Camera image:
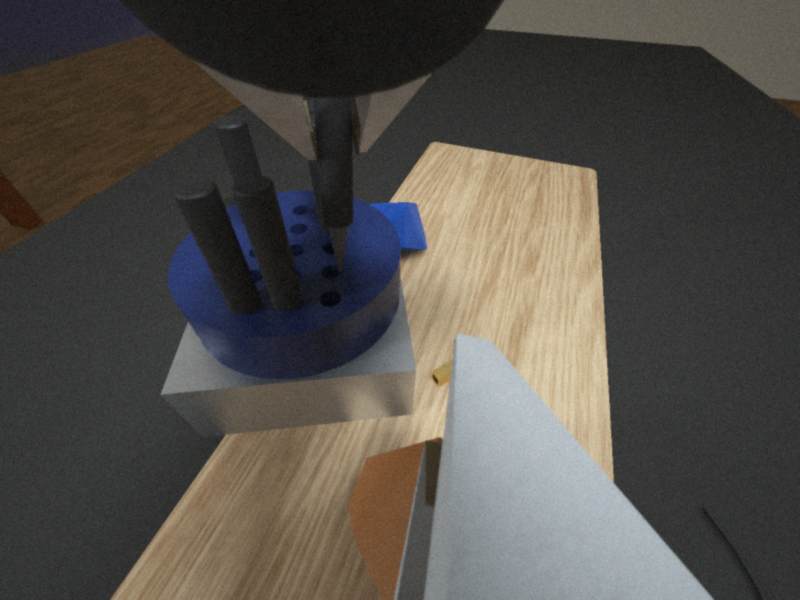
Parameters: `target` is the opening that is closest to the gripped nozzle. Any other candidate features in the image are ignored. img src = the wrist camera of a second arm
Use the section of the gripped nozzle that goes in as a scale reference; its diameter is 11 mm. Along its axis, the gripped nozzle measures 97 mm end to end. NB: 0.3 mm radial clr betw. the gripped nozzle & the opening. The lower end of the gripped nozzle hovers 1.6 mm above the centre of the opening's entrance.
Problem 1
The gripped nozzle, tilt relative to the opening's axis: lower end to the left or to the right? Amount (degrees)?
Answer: 4.5 degrees left
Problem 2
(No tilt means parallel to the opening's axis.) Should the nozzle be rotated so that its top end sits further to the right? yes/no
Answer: no
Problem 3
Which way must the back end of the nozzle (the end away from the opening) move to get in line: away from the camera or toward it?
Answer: Toward it
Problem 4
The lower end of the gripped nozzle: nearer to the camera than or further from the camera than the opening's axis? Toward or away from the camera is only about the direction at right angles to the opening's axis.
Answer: Nearer
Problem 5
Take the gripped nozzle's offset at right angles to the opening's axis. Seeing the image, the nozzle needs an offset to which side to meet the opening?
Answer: The left
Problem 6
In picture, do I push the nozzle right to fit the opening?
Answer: No
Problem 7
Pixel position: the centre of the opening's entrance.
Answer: (331, 271)
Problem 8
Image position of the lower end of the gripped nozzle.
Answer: (340, 270)
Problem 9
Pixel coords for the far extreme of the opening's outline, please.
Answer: (330, 265)
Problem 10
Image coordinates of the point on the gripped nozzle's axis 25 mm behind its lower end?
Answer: (338, 230)
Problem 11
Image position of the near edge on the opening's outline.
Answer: (332, 278)
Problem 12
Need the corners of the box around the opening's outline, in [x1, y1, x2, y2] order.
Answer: [320, 264, 341, 278]
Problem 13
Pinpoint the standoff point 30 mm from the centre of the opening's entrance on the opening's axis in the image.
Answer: (323, 227)
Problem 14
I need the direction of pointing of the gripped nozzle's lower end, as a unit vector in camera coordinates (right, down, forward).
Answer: [-0.08, 0.77, 0.63]
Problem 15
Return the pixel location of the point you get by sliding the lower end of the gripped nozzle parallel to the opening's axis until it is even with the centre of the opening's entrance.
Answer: (340, 272)
